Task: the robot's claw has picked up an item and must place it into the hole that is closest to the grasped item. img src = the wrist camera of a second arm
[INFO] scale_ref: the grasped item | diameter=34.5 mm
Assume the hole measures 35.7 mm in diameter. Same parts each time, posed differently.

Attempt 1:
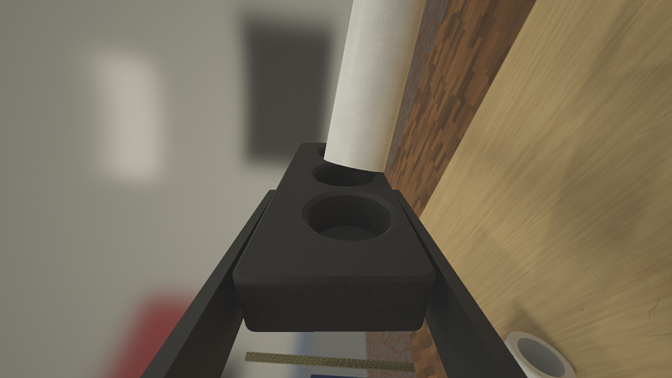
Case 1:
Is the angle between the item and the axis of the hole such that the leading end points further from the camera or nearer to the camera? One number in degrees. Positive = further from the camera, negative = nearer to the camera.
-14.0

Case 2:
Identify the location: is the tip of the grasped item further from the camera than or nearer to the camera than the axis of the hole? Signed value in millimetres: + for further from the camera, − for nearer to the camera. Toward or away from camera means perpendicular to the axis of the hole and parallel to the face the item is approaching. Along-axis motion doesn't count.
-3.1

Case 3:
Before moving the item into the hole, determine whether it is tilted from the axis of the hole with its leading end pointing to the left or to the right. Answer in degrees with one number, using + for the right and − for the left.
-10.3

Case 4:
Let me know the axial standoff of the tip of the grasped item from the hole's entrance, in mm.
6.0

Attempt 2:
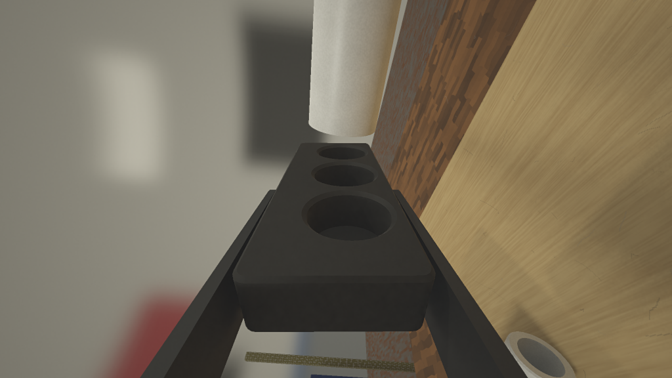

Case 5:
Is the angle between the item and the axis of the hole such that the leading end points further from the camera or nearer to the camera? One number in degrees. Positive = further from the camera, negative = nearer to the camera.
+6.4

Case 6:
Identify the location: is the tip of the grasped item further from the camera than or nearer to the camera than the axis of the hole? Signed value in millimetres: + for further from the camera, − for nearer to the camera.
-4.8

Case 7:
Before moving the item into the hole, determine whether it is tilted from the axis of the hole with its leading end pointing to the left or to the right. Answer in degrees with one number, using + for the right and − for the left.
-6.1

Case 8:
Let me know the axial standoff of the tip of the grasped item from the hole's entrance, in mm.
28.1

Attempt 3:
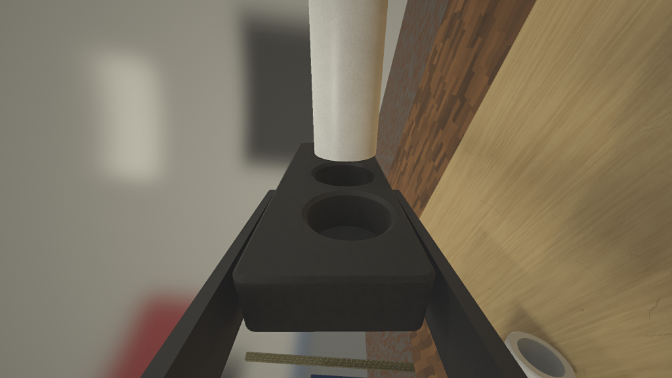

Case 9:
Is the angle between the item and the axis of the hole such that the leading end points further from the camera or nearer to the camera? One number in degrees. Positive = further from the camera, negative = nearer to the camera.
0.0

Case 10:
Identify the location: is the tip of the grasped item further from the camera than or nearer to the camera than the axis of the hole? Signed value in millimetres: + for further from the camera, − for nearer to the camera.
0.0

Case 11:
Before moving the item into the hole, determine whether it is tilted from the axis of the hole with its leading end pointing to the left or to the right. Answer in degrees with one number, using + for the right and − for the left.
0.0

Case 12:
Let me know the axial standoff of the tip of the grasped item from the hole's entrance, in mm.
12.6

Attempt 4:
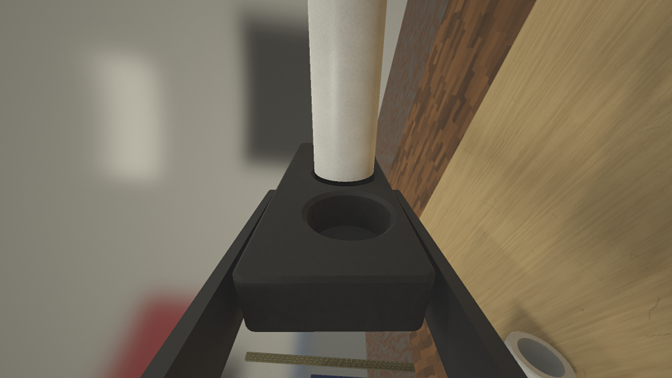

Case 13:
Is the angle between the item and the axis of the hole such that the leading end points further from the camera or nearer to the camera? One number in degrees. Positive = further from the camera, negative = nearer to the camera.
0.0

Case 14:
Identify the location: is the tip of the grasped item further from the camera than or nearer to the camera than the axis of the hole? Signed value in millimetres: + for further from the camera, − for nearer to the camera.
+0.1

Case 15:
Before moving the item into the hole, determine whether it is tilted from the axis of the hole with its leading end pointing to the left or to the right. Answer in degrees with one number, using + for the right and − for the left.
0.0

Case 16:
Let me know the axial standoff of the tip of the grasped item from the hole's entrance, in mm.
1.6

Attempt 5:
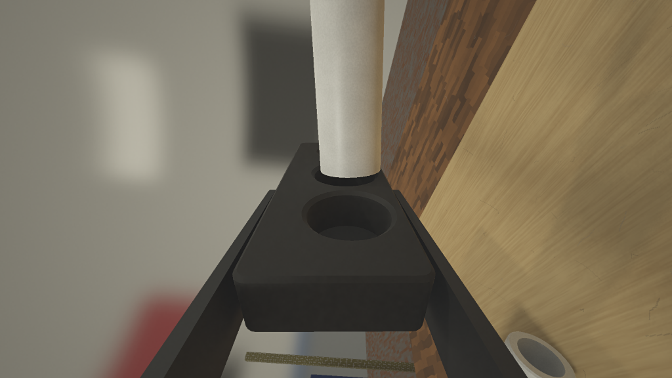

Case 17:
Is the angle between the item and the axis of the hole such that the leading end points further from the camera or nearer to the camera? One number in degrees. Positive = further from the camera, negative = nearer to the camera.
-6.3

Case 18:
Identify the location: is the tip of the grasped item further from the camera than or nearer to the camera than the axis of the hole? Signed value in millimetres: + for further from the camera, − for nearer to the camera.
-0.5

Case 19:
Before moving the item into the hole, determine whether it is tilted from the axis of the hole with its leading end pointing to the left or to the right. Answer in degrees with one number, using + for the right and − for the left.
+2.8

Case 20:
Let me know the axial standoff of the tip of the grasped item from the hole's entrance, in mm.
2.2

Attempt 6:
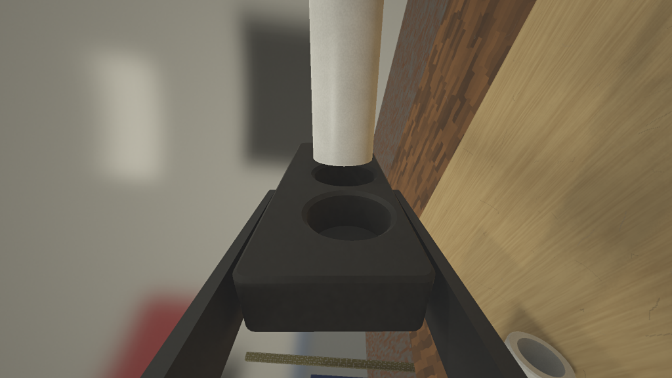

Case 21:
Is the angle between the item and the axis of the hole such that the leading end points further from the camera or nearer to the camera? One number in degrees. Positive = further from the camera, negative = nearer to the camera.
-2.8

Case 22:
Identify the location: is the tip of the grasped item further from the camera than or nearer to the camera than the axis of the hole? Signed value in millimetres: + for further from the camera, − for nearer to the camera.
+4.0

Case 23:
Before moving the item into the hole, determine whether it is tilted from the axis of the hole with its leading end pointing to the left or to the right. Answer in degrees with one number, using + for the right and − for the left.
-0.4

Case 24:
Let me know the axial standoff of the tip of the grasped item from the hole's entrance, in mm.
7.8

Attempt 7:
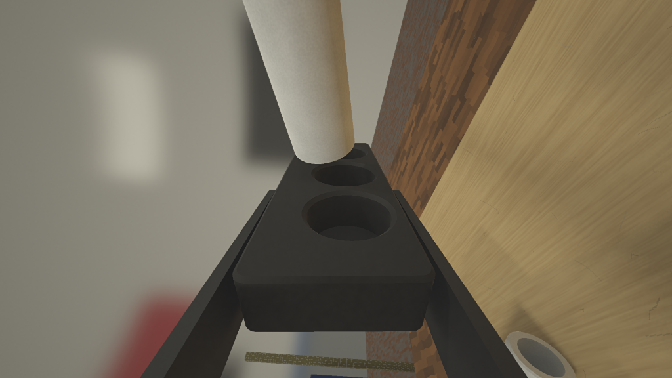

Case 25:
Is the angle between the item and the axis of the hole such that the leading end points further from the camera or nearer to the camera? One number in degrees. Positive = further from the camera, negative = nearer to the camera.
+20.2

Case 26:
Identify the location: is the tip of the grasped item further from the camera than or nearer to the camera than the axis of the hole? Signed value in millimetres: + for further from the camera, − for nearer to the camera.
+1.6

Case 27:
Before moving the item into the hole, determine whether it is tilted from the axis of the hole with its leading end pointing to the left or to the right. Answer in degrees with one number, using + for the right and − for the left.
+8.6

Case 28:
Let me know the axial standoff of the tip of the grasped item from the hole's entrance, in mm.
16.5

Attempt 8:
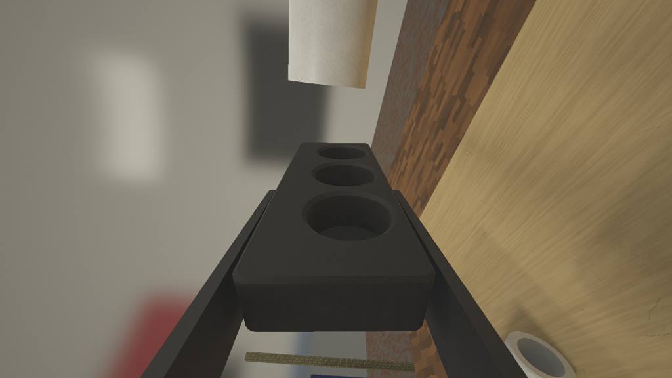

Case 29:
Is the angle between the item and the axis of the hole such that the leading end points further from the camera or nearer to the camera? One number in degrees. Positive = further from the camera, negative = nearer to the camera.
-0.3

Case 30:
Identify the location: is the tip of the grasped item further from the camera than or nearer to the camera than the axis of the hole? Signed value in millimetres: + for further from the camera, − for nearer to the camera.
-12.0

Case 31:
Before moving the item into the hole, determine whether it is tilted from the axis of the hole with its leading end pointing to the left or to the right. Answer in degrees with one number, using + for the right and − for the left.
-5.7

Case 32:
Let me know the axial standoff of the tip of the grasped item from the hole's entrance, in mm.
47.6
